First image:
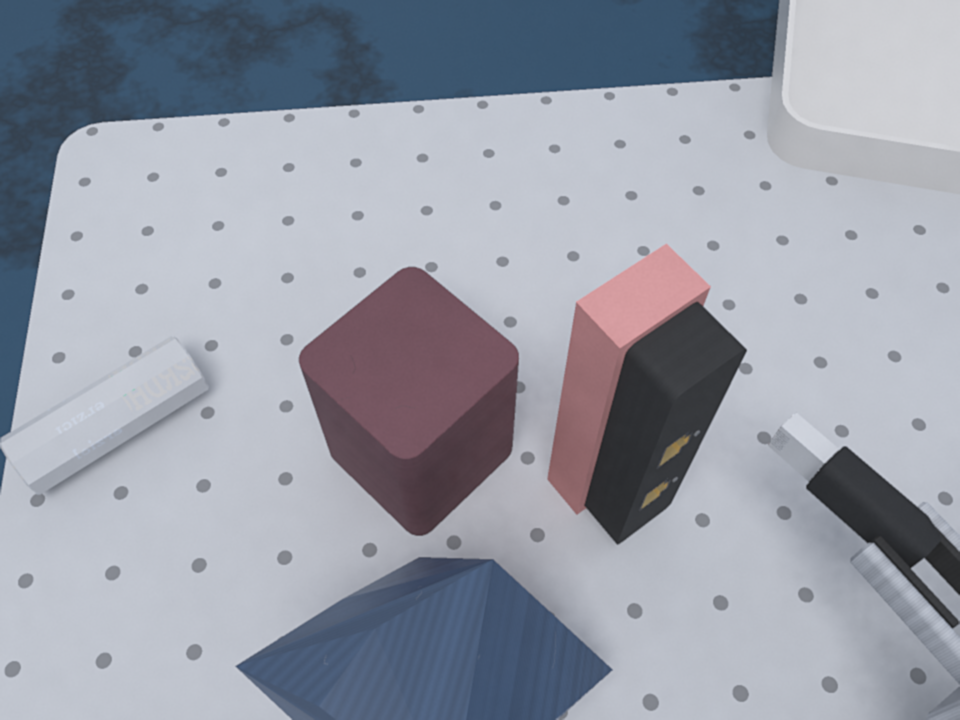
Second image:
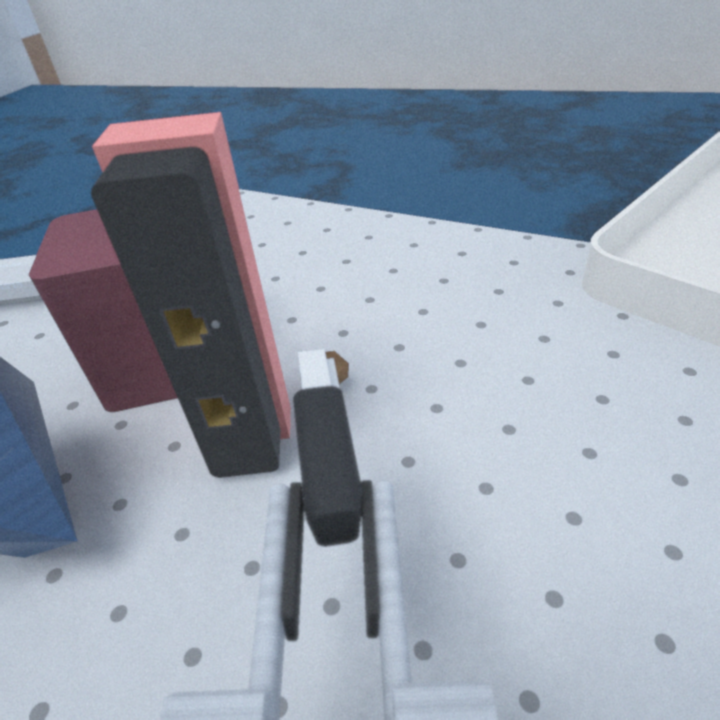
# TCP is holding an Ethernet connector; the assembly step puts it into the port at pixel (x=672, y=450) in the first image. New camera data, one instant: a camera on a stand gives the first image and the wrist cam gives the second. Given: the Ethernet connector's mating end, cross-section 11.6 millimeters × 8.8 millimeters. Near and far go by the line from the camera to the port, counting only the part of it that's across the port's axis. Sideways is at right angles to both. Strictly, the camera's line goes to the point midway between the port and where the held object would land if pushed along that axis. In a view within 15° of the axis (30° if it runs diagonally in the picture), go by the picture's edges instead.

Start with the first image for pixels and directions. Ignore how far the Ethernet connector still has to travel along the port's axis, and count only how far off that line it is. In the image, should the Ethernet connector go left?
Yes
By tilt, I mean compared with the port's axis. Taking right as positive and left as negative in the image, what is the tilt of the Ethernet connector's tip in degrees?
-4.4°
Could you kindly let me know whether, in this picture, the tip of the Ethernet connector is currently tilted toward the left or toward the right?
The tip is tilted toward the left.
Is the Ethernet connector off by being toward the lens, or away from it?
Away from the lens, 22.9 mm.
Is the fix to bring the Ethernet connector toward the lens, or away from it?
Toward the lens, 22.9 mm.
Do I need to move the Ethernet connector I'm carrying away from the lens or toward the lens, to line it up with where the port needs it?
I need to move it toward the lens.
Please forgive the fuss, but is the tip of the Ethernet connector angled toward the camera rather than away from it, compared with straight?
Yes
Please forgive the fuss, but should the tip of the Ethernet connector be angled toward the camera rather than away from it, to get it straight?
No
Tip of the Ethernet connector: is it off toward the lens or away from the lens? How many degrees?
Toward the lens, 2.5°
